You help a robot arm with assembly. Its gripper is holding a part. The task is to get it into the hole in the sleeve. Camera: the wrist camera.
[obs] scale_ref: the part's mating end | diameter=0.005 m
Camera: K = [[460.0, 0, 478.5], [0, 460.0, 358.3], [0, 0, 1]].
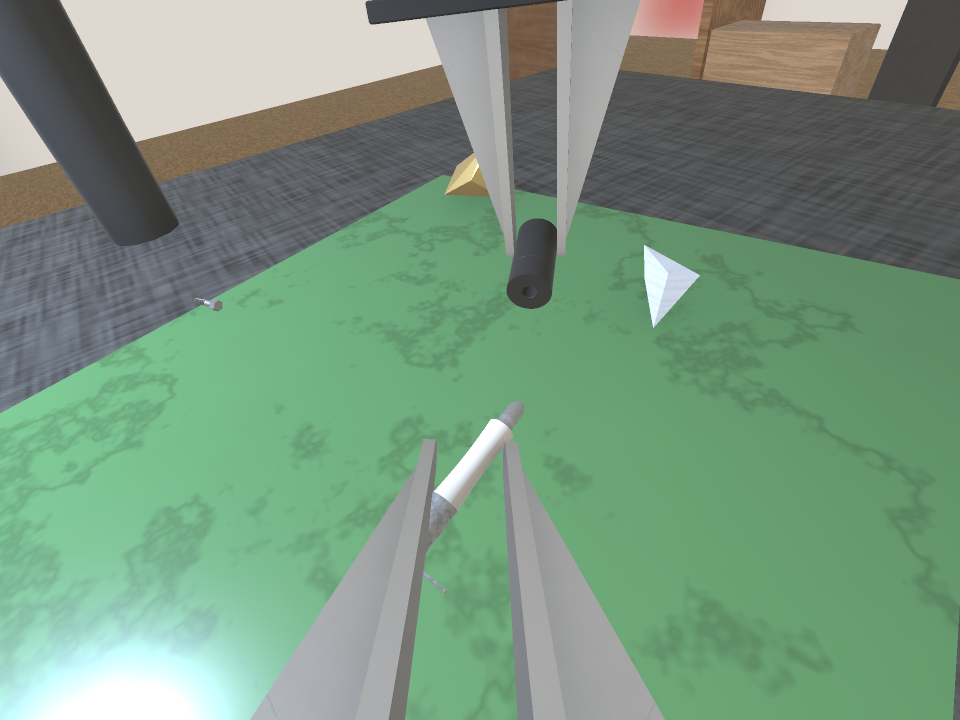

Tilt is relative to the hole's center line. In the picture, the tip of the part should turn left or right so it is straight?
left
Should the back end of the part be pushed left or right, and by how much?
Right, 26.0°
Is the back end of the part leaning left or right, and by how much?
Left, 26.0°
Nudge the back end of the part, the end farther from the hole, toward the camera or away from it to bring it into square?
Toward the camera
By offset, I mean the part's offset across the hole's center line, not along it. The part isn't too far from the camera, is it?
No, it isn't.
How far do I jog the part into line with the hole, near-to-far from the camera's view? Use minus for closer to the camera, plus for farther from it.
+2.4 mm
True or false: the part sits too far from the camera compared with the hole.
False
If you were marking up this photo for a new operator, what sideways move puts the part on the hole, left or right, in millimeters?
Left, 2.7 mm
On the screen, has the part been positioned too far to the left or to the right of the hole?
It has been positioned too far to the right.
